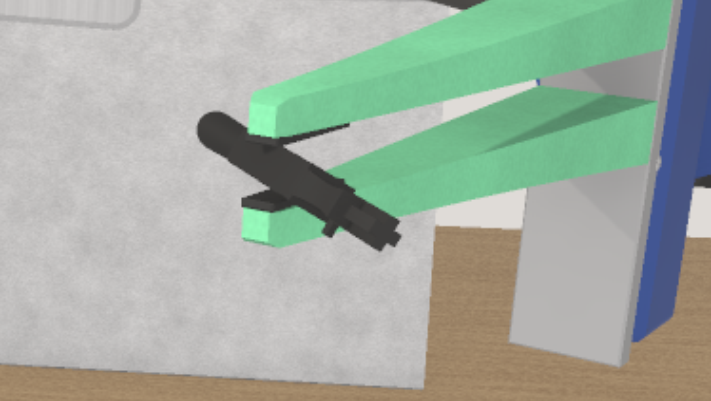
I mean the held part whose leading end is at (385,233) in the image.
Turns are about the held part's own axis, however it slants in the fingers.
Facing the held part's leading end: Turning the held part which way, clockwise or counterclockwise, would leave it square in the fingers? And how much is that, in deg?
counterclockwise, 30°
